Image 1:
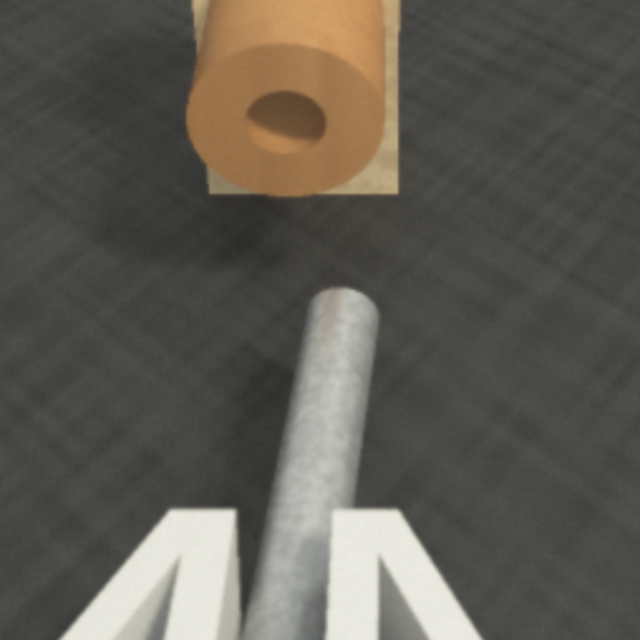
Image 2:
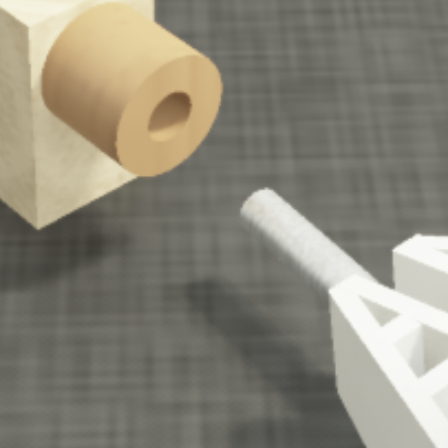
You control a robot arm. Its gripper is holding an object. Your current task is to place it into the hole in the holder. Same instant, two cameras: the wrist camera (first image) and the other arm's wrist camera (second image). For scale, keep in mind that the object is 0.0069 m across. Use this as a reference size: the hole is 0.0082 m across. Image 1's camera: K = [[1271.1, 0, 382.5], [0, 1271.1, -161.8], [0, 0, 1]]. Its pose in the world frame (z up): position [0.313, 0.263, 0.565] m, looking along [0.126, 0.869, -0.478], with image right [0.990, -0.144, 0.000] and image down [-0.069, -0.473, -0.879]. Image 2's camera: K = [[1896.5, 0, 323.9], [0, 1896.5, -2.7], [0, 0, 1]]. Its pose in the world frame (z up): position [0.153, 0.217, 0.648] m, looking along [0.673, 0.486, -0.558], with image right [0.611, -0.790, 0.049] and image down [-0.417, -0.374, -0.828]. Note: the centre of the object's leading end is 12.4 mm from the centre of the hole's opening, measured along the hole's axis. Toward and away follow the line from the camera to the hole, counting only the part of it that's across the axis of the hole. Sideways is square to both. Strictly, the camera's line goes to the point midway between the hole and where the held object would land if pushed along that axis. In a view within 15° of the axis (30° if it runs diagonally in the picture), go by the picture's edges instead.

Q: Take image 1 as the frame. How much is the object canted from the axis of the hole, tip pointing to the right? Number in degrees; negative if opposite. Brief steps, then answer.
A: Tip at (344, 309)
30 mm back along its center line: (292, 618)
If it were straight, that would be at (334, 625)
The difference has a component of 42.4 px to the left
At about 13.16 px/mm, that's 42.4 / 13.16 = 3.2 mm
Its tail end leans asin(3.2 / 30) = 6° that way, so its tip points to the right
So: 6

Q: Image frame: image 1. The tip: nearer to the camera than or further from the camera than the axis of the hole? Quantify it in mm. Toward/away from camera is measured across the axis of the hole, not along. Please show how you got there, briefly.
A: Image 1: tip at (344, 309), hole at (285, 122)
Image 2: tip at (255, 206), hole at (170, 116)
Let g be the gap along the axis, d the offset away from image 1's camera, and s the offset to the right in image 1
s ≈ 7.0 mm
In image 1 it looks 17.0 mm out along the axis: 0.66 g + 0.75 d - 0.03 s = 17.0
In image 2 it looks 3.4 mm across the axis (down is positive): 0.7 d - 0.72 s = 3.4
Solving: g = 12.4 mm, d = 12.1 mm
So: further, 12.1 mm

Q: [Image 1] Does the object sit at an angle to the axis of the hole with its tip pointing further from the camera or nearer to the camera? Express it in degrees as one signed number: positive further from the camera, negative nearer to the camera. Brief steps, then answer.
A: If it were straight, the object would be seen about 49° from end-on
It's seen about 48° from end-on
Its tail end leans 49 - 48 = 1° nearer to the camera, so its tip points further from the camera
So: 1

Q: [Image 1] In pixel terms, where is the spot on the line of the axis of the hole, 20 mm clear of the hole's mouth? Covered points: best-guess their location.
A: (270, 278)

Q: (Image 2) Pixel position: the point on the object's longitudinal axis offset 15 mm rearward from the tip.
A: (318, 261)

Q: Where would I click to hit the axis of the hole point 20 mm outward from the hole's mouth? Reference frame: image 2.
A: (262, 183)

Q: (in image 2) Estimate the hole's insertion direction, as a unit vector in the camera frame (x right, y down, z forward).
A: [-0.69, -0.43, 0.58]

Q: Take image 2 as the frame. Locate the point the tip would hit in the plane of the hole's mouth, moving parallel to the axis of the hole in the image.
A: (200, 166)

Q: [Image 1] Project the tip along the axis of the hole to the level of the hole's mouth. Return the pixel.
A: (347, 214)

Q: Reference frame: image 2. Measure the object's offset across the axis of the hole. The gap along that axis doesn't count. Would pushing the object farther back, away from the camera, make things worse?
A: Yes

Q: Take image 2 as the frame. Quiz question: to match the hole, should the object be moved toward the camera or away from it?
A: Toward it
